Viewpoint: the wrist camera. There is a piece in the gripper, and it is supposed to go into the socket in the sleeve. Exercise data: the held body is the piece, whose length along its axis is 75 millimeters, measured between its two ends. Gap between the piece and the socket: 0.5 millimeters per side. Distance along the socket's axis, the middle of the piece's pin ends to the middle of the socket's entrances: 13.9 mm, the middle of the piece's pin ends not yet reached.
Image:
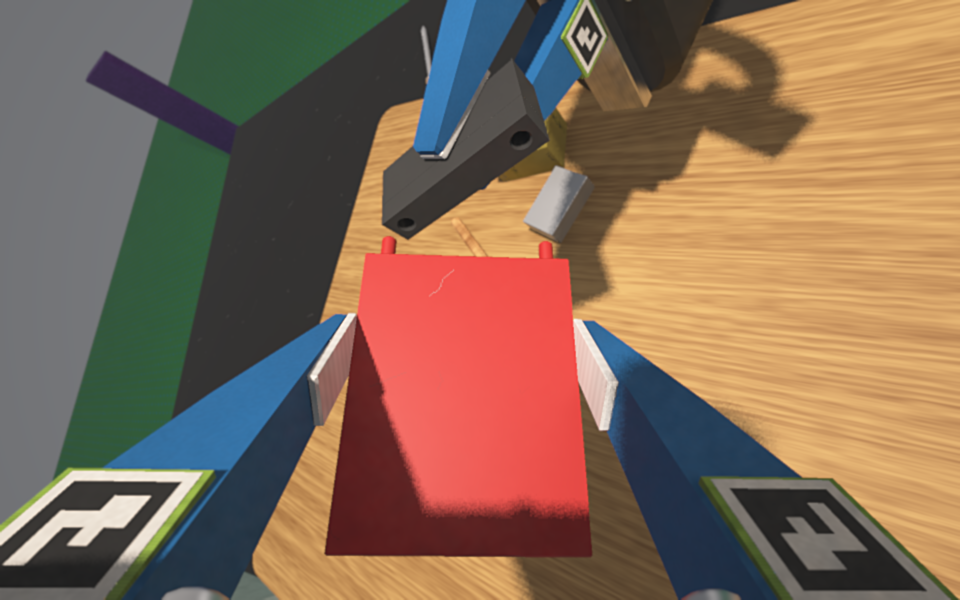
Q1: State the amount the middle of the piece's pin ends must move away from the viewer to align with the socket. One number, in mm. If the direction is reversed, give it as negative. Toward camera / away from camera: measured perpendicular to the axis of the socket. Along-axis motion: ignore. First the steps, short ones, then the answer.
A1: Tip at (468, 241), socket at (458, 186)
Gap along the axis ≈ 13.9 mm
Pushed straight in, it lands at (463, 204)
Its miss has a component of 18.7 px away from the viewer
Scale that way ≈ 2.54 px/mm
Offset = 18.7 / 2.54 = 7.4 mm
Answer: -7.4

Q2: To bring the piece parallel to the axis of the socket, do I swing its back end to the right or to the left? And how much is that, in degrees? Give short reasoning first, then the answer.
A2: Tip at (468, 241)
50 mm back along its center line: (463, 427)
If it were straight, that would be at (488, 420)
The difference has a component of 27.0 px to the left
At about 4.46 px/mm, that's 27.0 / 4.46 = 6.1 mm
Its back end leans asin(6.1 / 50) = 7° that way, so its tip points to the right
Answer: 7 degrees right

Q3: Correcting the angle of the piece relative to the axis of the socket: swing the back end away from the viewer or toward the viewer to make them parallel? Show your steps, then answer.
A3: If it were straight, the piece would be seen about 51° from end-on
It's seen about 59° from end-on
Its back end leans 59 - 51 = 8° away from the viewer, so its tip points toward the viewer
Answer: toward

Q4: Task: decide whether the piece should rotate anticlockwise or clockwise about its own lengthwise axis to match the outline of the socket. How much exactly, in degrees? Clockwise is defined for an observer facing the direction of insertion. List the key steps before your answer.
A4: Across its tip, its midline runs from (382, 238) to (552, 243)
Matched to the socket, that would run from (411, 265) to (540, 209)
So it's rolled about 42° clockwise
Answer: 42 degrees anticlockwise

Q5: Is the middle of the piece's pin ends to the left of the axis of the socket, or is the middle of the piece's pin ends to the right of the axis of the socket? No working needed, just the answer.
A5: right

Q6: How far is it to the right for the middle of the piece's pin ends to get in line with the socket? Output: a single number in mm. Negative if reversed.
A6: -1.0
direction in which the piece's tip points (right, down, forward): [0.01, -0.92, 0.40]
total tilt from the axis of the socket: 10 degrees
